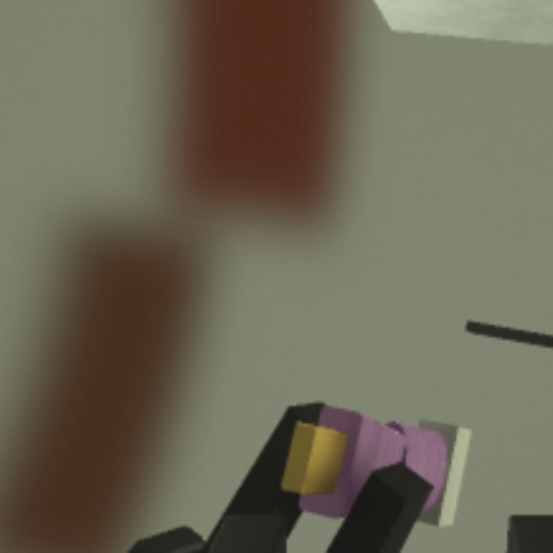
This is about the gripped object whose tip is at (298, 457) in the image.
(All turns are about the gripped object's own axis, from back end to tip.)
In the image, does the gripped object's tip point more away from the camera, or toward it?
Toward

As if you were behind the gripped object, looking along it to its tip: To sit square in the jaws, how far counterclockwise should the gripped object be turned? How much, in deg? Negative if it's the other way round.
22.9
